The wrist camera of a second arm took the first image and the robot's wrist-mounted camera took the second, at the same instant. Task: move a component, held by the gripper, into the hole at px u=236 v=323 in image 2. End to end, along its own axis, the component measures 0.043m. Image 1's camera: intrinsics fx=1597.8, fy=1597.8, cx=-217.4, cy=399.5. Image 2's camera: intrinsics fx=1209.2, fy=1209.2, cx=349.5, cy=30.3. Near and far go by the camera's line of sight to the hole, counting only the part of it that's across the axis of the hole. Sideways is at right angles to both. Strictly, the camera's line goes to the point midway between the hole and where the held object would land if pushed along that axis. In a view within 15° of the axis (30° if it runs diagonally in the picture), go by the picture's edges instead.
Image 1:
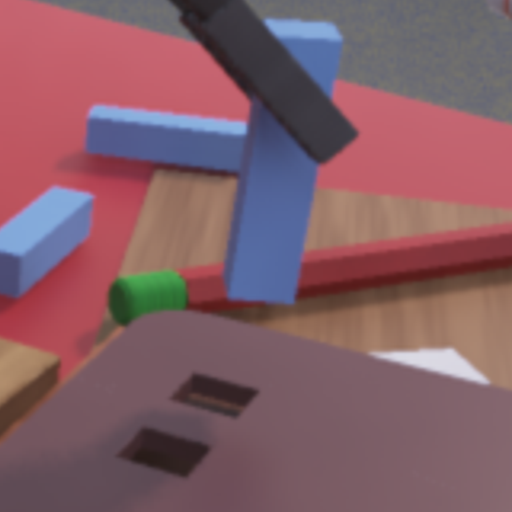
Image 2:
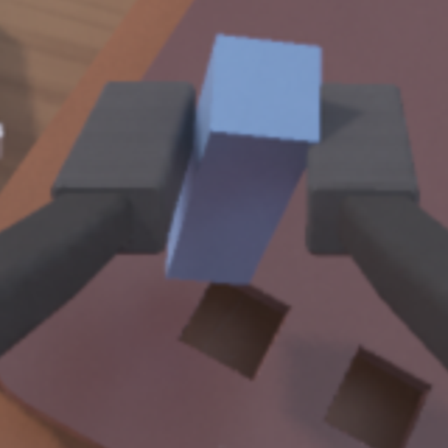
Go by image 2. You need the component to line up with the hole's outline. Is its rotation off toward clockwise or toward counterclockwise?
It's off toward counterclockwise.
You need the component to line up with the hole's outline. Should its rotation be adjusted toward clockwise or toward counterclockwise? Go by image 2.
It should be adjusted toward clockwise.
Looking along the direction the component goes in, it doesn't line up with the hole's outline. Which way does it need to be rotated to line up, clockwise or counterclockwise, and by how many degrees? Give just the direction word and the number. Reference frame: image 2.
clockwise 25
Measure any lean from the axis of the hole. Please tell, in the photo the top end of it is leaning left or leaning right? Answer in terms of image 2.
left
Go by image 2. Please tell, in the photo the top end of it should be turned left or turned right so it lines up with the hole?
right
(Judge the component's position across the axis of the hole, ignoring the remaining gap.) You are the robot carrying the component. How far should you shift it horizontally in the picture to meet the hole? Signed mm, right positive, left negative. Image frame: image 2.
+8.1 mm
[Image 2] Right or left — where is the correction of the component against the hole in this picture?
Right
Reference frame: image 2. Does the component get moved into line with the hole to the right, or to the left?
right
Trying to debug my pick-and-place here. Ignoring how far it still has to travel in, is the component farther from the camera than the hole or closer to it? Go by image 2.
Farther
